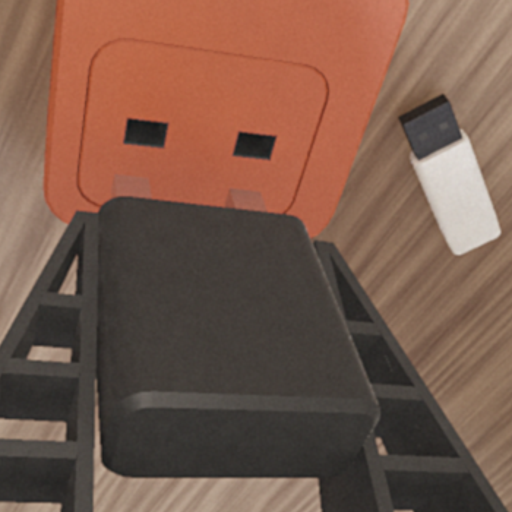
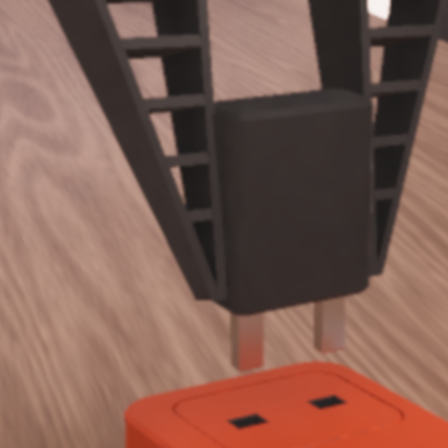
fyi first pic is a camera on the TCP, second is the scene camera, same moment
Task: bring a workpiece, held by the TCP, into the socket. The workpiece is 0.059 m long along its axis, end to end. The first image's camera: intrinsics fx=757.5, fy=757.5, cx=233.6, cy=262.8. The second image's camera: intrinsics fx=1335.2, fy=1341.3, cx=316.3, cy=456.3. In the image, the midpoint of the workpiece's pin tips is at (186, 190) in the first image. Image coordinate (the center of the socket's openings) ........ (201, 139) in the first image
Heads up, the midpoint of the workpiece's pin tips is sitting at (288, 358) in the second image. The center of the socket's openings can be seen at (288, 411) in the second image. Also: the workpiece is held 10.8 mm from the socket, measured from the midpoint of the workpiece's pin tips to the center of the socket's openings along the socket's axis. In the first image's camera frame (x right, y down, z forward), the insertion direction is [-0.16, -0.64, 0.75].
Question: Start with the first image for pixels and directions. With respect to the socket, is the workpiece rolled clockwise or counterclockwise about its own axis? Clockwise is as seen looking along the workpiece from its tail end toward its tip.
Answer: clockwise
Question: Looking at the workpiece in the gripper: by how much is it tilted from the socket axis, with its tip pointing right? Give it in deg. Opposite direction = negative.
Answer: -1
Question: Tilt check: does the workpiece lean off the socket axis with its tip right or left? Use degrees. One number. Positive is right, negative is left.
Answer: -1
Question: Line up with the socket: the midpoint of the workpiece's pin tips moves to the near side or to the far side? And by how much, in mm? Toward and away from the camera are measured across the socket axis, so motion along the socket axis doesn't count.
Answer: near side, 3 mm
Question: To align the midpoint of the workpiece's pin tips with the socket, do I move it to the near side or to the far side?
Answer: near side
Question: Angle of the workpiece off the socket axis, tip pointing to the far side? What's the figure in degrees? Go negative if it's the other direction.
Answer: -1
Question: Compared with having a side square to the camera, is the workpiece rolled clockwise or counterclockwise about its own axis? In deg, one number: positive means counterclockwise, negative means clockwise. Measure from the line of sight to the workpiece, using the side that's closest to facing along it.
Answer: -24
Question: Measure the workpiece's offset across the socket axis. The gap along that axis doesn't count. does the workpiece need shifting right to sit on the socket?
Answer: yes
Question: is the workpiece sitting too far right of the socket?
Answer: no
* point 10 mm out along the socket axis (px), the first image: (207, 167)
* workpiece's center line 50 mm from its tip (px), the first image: (233, 394)
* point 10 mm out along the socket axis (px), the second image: (289, 371)
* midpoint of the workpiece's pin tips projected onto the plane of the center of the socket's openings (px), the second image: (288, 401)
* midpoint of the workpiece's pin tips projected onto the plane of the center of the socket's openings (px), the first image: (180, 159)
